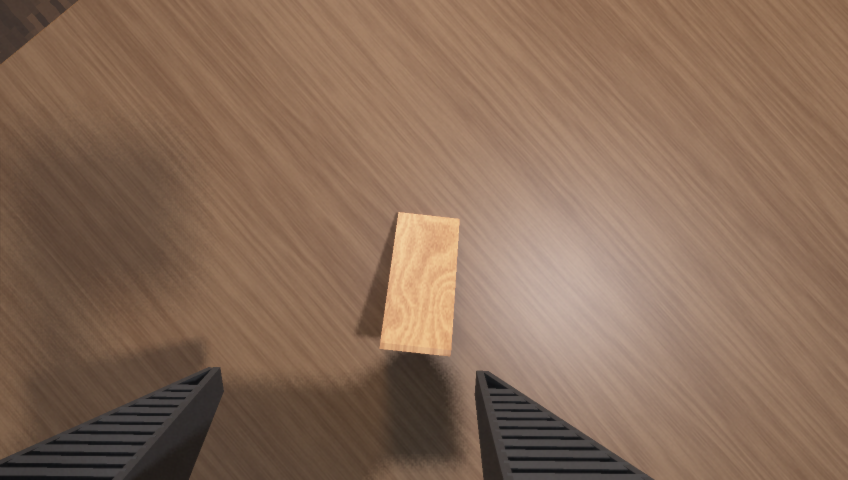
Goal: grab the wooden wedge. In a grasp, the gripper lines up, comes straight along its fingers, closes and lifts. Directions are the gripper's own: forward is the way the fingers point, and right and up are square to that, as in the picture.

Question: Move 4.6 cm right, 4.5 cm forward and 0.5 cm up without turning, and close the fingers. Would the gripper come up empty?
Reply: Yes.

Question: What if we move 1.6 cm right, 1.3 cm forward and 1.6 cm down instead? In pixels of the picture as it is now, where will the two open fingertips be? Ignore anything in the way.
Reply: [295, 397] and [519, 400]
